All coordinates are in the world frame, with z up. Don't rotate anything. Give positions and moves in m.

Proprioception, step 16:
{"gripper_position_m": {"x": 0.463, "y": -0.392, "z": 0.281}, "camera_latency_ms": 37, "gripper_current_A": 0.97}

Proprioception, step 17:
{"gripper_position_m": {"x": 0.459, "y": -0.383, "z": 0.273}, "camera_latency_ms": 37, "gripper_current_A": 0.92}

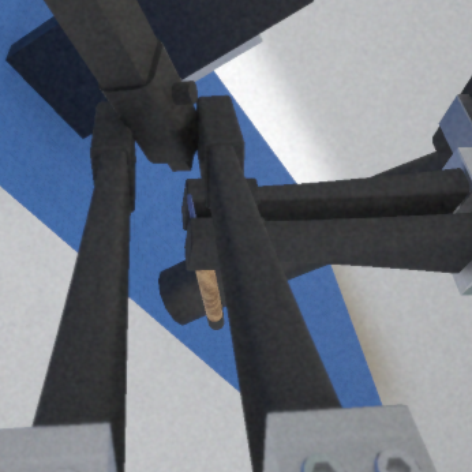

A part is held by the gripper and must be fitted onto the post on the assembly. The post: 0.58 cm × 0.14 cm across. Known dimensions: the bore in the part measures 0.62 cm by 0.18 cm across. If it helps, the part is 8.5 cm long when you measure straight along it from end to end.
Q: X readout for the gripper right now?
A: 0.459
